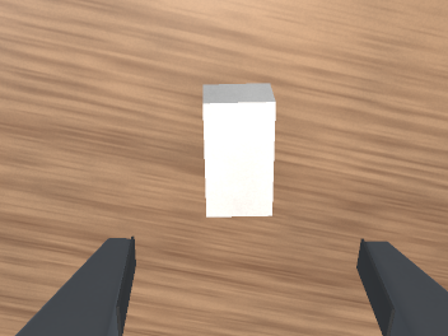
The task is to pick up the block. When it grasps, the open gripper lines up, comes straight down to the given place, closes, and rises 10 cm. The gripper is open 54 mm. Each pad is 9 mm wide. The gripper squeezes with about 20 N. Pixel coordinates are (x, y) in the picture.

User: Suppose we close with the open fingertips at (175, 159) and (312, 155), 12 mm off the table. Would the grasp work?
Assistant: Yes
